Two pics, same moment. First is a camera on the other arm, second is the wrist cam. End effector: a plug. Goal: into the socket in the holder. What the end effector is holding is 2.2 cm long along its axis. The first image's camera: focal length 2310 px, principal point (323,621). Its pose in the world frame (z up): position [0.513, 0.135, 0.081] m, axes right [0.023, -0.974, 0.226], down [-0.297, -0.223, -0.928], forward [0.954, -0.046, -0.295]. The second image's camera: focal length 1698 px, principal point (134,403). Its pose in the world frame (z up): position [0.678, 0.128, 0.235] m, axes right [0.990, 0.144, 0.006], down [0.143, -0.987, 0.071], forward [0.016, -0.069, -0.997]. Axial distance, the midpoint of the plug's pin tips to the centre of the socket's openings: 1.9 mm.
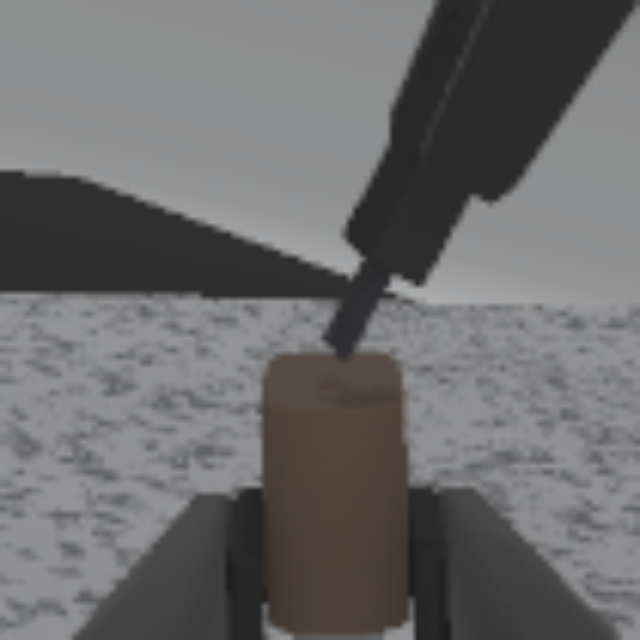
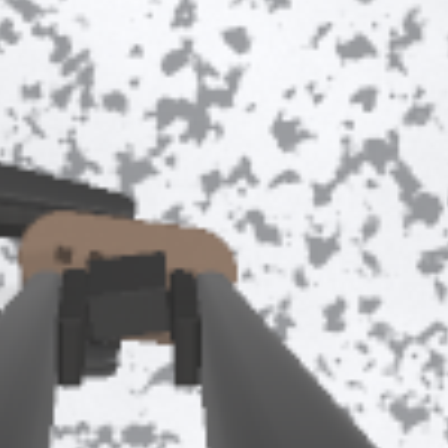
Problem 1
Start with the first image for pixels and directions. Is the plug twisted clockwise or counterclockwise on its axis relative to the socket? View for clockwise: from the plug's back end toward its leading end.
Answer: Counterclockwise
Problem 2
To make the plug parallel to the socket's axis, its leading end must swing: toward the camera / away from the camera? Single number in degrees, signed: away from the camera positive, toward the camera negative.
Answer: 1
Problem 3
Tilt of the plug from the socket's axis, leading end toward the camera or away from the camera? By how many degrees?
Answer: Toward, 1°
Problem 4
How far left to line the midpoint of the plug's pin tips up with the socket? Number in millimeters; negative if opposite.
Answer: 0
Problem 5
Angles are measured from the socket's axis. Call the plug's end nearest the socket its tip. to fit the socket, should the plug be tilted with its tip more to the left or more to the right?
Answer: right
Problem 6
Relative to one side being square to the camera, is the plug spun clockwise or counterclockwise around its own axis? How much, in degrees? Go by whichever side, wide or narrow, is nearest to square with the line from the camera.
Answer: Unclear from this view: probably between 12° clockwise and 33° counterclockwise. A closer look or another angle would help.
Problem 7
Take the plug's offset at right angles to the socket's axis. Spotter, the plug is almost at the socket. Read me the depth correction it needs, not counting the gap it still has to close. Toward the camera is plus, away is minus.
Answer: +5 mm
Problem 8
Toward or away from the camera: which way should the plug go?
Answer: Toward the camera
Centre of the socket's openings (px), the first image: (332,391)
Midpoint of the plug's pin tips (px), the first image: (334,350)
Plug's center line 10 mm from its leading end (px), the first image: (399,226)
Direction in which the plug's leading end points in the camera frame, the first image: [-0.46, 0.85, 0.24]
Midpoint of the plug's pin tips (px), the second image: (128,259)
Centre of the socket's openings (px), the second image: (79,256)
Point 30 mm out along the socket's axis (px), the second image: (87,170)
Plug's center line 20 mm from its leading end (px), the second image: (128,308)
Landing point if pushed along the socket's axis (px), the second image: (127,264)
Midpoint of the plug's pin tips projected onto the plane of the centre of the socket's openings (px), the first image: (334,377)
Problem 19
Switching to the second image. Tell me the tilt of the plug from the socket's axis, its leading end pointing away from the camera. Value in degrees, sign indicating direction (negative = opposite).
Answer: 29
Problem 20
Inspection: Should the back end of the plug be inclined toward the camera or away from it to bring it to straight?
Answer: The back end should be inclined 29° away from the camera.
